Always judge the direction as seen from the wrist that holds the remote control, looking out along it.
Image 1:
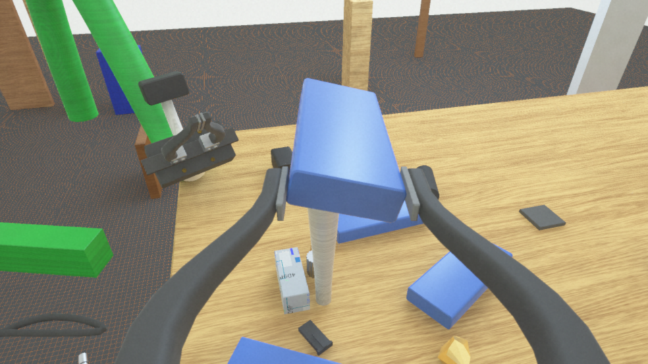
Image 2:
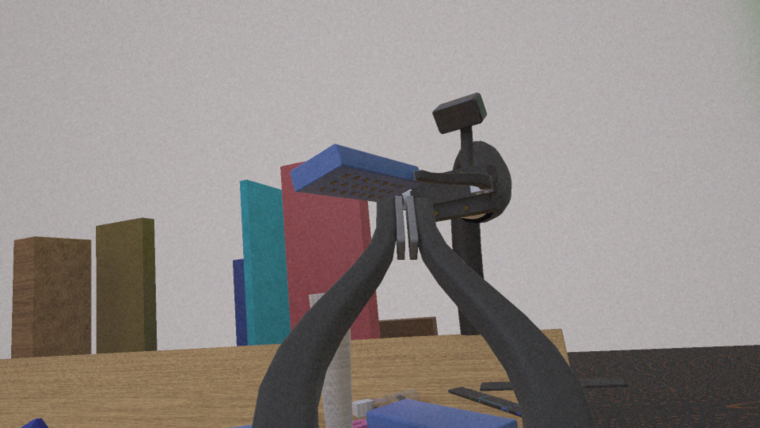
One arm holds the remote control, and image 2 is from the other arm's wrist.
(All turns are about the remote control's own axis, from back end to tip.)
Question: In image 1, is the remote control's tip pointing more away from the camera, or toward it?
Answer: away

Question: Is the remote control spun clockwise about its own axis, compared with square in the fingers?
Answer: yes
